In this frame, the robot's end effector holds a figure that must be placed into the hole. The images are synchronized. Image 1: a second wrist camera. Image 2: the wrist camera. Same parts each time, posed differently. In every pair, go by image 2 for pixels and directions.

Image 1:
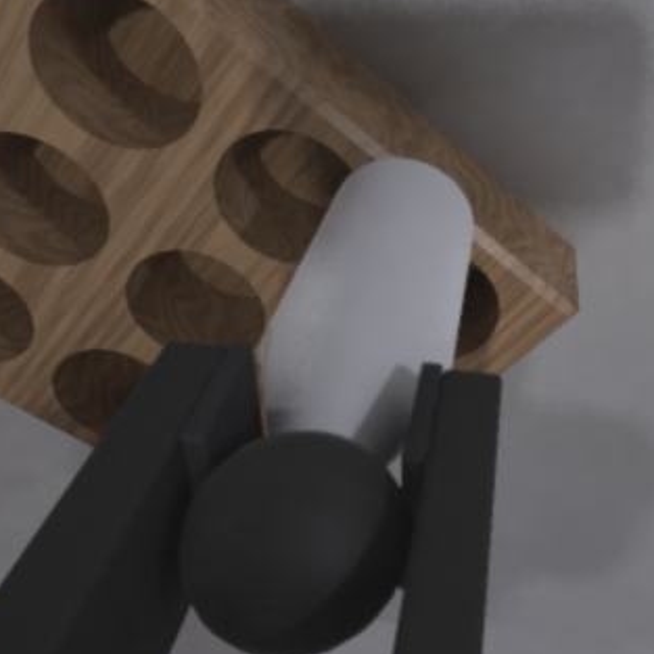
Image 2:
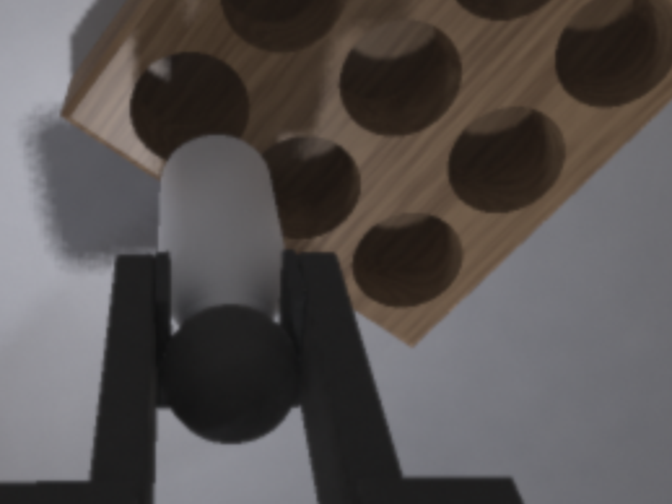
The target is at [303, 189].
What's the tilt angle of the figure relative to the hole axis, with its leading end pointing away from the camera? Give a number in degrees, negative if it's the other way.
0.0
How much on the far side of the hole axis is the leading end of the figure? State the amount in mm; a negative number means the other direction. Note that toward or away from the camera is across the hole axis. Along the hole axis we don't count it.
-5
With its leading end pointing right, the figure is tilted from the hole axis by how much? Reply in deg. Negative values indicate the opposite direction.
0.0
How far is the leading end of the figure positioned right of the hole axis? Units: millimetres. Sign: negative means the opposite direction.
-18
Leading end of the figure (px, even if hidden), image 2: [215, 184]

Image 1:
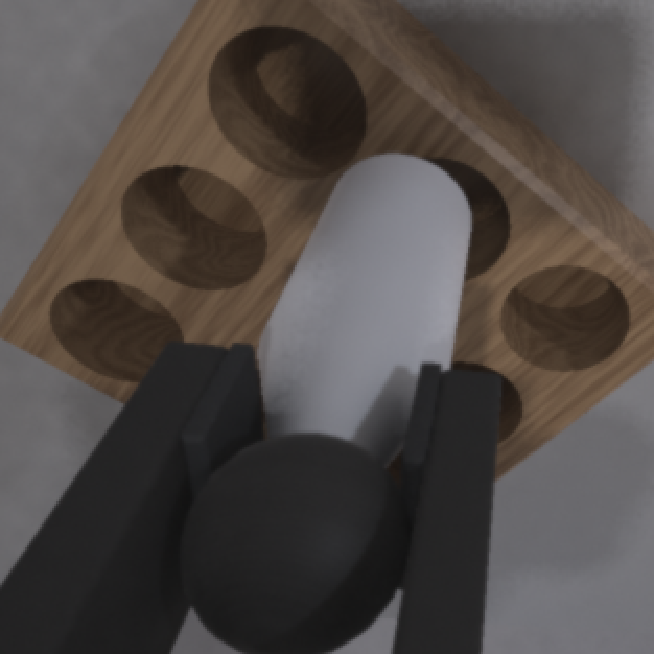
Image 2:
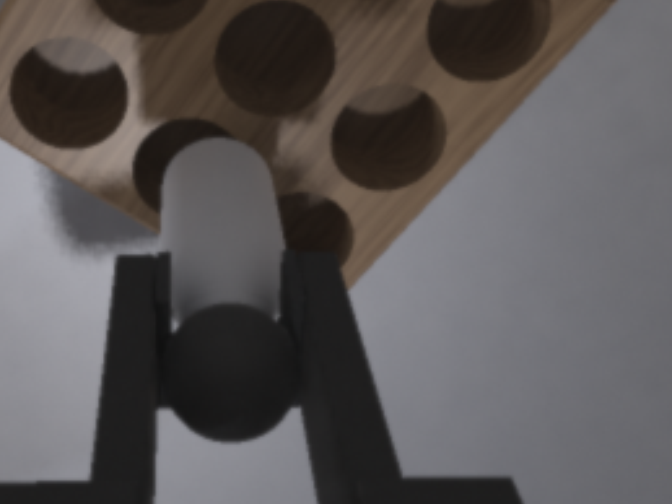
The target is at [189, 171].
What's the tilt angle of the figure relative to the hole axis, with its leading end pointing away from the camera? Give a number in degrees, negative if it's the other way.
0.9
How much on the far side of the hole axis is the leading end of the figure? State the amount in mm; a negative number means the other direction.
3
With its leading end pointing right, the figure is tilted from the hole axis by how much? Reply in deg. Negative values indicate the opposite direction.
0.4
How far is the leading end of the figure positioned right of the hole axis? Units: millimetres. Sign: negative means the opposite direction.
6
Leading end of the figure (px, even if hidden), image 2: [217, 187]

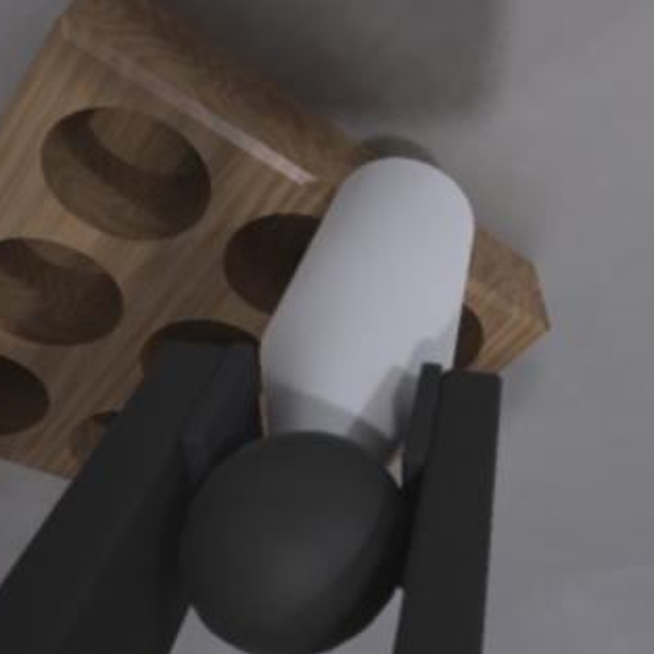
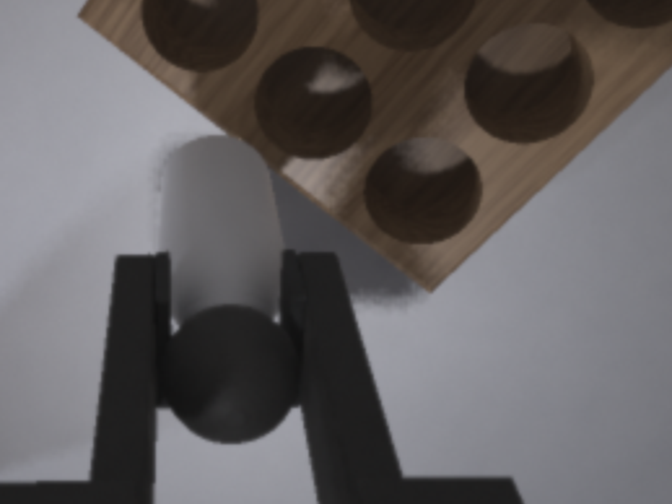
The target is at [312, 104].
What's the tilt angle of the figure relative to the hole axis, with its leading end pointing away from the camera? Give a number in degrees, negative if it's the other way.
-1.9
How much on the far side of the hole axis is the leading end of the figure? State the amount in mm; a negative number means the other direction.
20
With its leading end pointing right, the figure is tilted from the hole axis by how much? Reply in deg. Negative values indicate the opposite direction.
-11.3
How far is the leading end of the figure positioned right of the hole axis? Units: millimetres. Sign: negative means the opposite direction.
-14
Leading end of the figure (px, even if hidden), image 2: [215, 184]

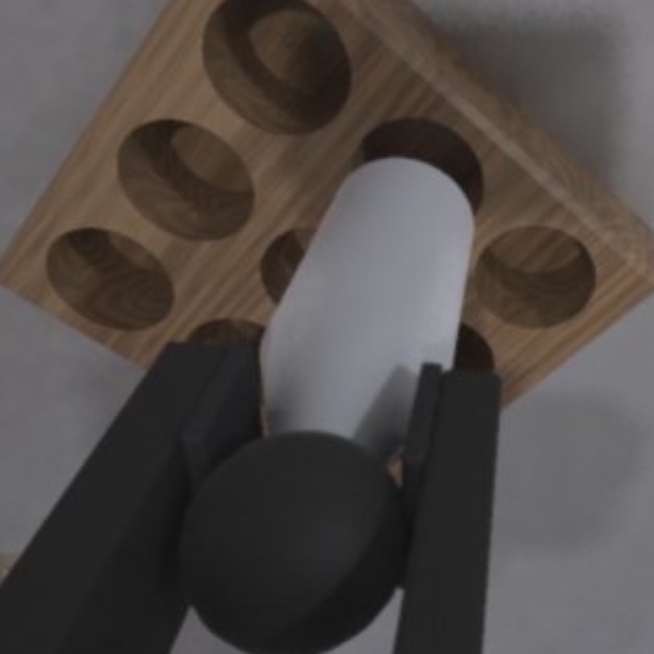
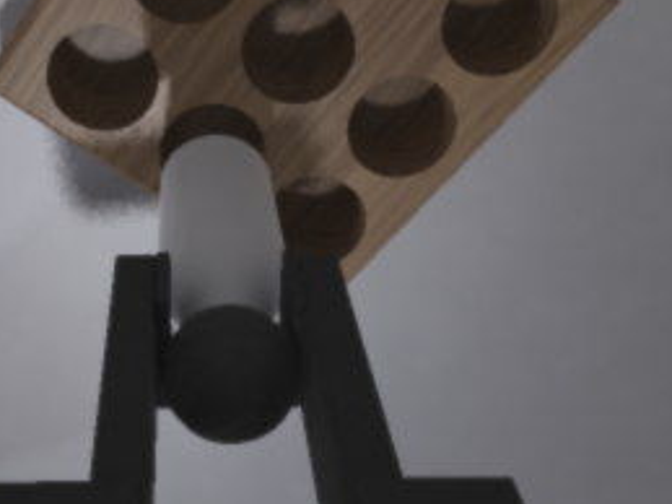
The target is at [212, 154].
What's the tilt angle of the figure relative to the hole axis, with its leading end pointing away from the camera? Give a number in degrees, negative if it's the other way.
0.0
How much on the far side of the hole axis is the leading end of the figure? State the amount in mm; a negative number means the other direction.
0
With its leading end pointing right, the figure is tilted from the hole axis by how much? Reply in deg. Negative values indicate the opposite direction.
0.0
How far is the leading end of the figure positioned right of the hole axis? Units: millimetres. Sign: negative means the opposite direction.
0
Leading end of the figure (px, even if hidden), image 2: [215, 184]

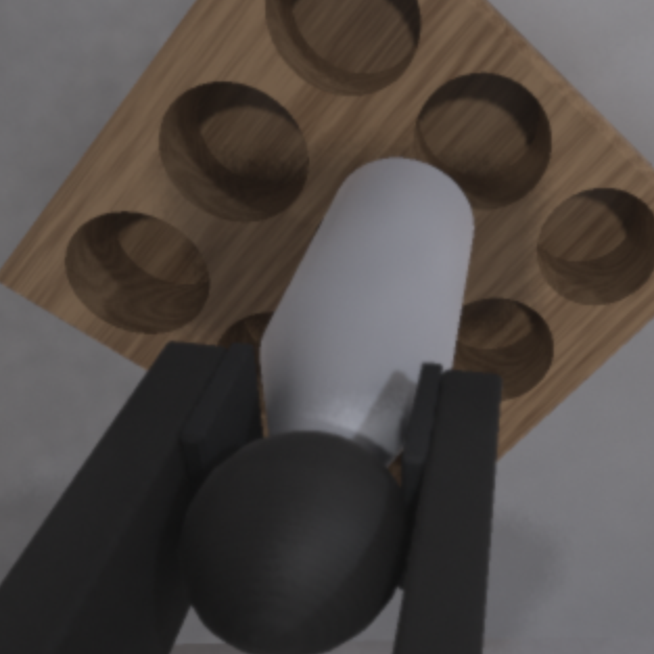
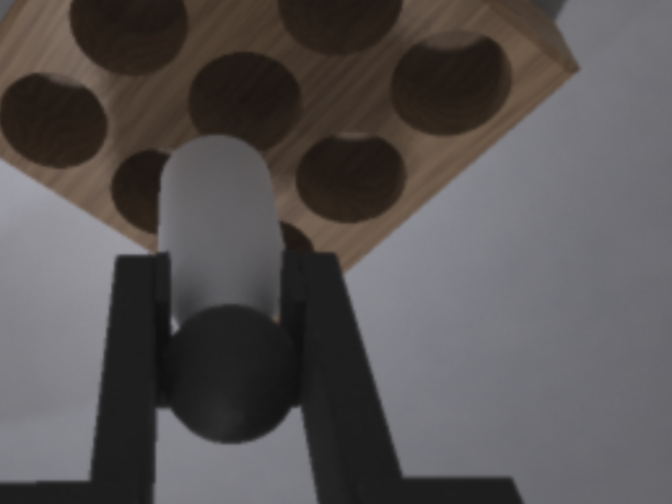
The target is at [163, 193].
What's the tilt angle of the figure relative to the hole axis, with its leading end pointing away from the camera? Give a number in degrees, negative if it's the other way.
8.9
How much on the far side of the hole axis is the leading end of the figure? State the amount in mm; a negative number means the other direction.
-13
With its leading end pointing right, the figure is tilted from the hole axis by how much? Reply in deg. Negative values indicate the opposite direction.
-4.3
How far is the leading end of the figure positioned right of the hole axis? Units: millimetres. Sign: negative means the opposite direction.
11
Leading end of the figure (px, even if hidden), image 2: [215, 184]
